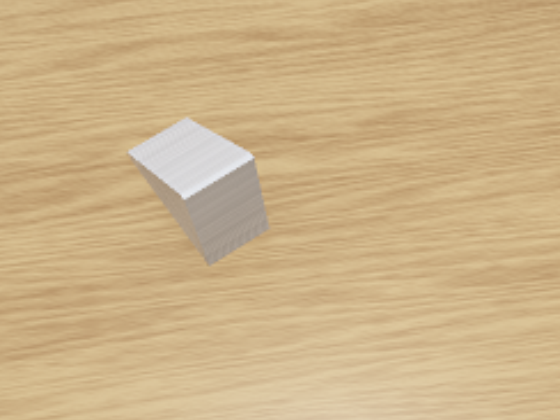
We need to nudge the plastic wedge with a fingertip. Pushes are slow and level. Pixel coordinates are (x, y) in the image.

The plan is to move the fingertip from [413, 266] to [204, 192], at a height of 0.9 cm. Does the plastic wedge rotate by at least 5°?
No
